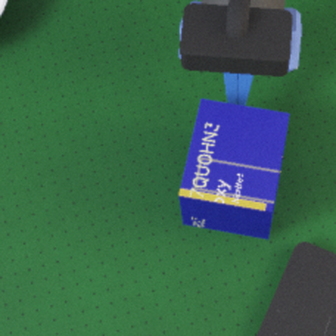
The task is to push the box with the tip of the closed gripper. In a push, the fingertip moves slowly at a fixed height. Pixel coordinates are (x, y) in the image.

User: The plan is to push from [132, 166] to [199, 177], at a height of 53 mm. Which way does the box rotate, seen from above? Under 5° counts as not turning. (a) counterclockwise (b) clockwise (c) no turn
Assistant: a
